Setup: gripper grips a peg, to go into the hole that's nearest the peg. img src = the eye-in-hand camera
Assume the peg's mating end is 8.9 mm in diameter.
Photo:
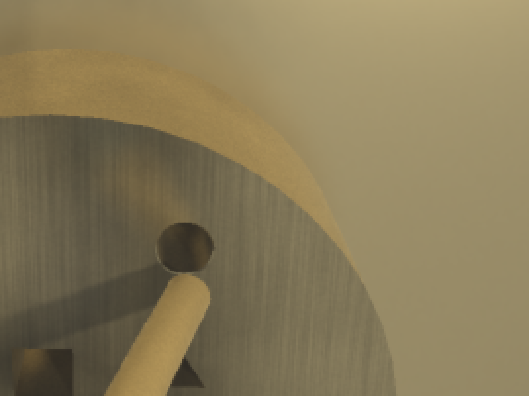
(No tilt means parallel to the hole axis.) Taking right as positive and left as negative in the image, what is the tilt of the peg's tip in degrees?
18°

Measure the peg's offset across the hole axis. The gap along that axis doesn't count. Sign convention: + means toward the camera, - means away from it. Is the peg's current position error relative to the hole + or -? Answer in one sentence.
The error is -.

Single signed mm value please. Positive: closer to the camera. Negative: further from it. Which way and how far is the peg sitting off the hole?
-4.4
